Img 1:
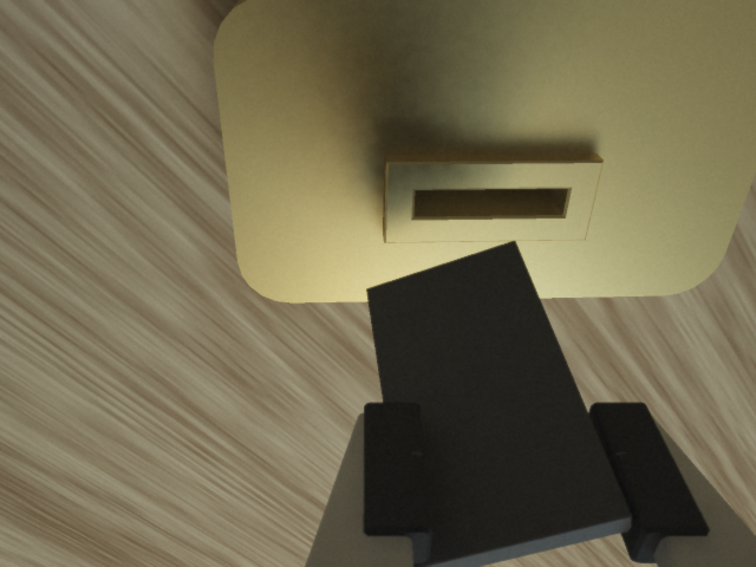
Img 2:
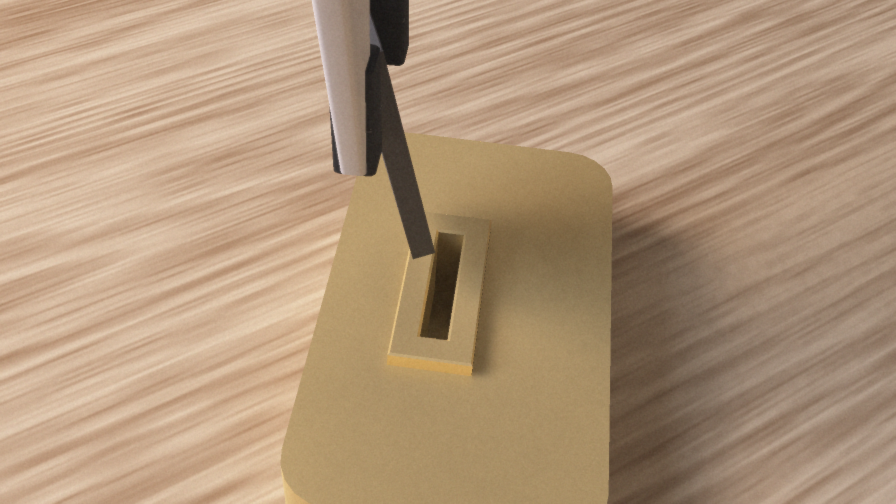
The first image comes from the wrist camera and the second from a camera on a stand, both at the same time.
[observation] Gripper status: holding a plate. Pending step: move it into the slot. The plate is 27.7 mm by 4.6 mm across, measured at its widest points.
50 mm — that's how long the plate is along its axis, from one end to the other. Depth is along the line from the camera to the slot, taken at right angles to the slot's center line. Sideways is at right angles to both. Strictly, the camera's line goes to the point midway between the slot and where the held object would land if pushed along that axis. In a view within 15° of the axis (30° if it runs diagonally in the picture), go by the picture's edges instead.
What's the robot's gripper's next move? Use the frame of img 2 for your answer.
Tilt the plate's rear end 12° right and 2° away from the camera, pivoting on its tip. Turn it 21° clockwise, as seen from its rear end. Shift the plate 7.8 mm right and 10.8 mm toward the camera. Then slide it straight in.
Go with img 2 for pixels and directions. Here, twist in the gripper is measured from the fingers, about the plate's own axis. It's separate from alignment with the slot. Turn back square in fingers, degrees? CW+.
+19°
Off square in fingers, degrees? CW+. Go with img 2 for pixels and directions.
-19°
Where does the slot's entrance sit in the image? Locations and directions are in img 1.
(490, 203)
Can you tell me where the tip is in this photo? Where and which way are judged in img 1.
(442, 272)
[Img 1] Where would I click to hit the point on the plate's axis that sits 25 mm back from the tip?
(473, 384)
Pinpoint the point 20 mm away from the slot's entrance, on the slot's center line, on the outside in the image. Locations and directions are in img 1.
(517, 257)
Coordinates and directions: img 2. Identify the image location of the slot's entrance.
(443, 281)
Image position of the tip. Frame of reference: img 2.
(409, 208)
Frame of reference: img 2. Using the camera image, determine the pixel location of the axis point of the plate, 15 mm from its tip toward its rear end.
(395, 156)
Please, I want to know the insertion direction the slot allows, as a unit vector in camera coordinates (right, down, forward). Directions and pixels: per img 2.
[-0.05, 0.68, 0.73]
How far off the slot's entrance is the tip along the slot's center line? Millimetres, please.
9.9 mm
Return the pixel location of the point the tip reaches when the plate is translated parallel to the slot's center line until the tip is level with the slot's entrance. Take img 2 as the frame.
(408, 241)
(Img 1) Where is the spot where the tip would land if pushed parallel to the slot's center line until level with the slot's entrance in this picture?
(434, 245)
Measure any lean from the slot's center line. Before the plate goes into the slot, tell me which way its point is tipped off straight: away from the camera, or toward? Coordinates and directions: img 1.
Toward
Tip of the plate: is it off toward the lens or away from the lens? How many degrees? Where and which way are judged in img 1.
Toward the lens, 12°
